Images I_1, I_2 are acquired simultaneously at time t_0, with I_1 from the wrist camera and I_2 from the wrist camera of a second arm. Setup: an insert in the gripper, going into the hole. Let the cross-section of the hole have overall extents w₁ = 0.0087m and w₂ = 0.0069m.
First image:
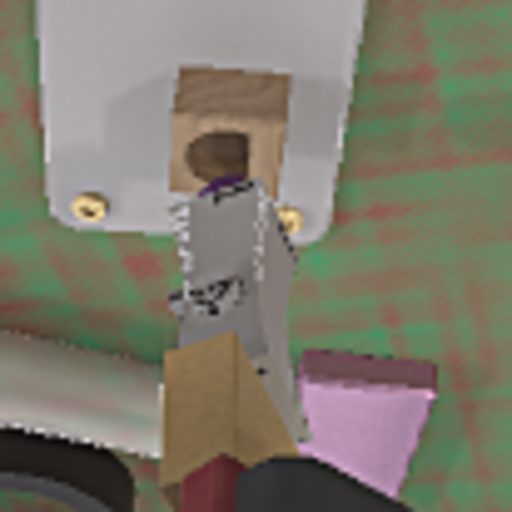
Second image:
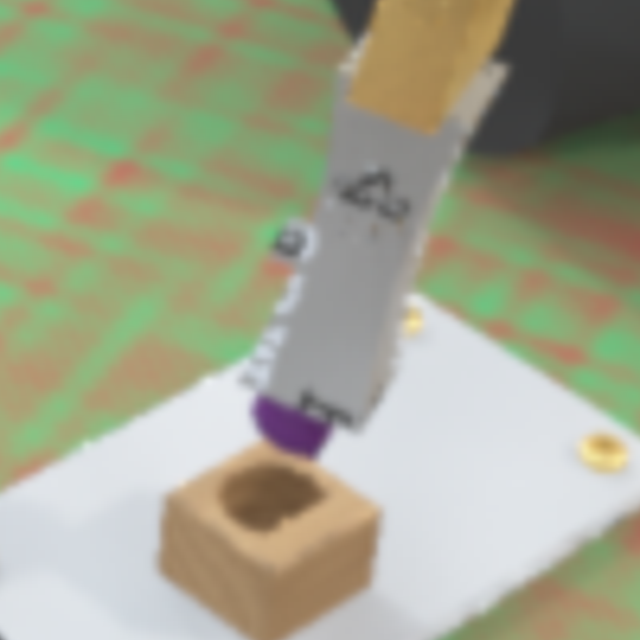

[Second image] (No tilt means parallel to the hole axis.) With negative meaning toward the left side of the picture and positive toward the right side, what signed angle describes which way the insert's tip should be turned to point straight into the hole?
+10.0°
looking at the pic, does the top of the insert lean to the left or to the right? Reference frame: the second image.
right
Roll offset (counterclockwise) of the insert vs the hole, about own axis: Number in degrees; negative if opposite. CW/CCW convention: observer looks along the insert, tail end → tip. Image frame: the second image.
24.8
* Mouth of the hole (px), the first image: (226, 160)
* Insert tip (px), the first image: (233, 205)
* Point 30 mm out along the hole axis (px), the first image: (201, 372)
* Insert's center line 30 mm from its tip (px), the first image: (238, 396)
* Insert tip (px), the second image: (301, 428)
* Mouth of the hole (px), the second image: (274, 497)
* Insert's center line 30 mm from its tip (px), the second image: (415, 97)
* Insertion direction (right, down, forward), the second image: [-0.04, 0.69, 0.72]
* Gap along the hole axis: 8 mm
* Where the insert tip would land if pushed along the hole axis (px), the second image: (292, 503)
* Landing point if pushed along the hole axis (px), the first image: (239, 157)
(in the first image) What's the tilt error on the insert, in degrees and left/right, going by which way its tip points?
4.2° left
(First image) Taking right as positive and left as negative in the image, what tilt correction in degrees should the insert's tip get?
4.2°
